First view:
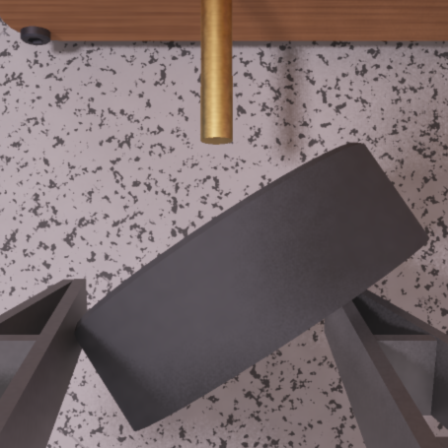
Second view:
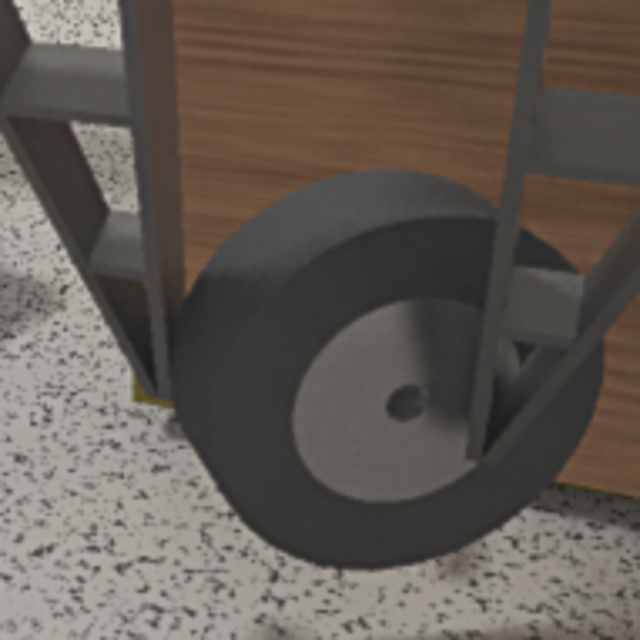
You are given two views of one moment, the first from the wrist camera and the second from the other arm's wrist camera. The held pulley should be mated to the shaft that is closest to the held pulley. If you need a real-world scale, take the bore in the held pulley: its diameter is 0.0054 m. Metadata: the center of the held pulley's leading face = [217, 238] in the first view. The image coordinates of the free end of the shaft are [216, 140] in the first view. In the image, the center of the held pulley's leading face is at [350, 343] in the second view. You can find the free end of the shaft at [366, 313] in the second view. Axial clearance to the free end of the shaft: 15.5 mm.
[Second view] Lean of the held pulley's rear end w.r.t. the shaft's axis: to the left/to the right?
right
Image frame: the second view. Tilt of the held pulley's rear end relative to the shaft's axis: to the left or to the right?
right
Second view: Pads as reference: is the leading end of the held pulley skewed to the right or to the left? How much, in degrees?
33° left
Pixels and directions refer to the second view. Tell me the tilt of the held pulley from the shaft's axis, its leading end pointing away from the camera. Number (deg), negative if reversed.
9
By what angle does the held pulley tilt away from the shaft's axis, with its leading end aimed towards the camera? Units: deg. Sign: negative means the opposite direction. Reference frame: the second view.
-9
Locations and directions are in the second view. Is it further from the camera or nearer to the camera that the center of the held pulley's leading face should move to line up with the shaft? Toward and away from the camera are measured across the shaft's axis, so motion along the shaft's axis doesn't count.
further
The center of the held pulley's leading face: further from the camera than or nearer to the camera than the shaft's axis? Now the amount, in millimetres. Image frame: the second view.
2.8 mm nearer
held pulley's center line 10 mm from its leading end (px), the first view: [254, 294]
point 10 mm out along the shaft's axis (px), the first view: [216, 204]
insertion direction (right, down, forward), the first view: [0.00, -1.00, 0.10]
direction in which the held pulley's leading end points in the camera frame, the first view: [-0.55, -0.83, 0.10]
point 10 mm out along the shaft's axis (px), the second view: [354, 343]
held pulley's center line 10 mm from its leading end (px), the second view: [383, 378]
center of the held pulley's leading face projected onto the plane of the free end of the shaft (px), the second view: [369, 295]
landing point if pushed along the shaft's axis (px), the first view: [217, 136]
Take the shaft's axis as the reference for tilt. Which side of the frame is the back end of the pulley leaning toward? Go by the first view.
Right
